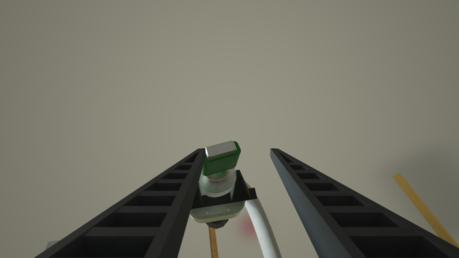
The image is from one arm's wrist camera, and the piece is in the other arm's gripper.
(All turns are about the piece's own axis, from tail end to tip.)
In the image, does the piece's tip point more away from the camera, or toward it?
Toward
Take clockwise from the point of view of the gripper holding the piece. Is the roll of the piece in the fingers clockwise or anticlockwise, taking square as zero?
Clockwise
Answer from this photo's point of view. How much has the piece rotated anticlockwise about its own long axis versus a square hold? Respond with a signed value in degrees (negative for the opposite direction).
11
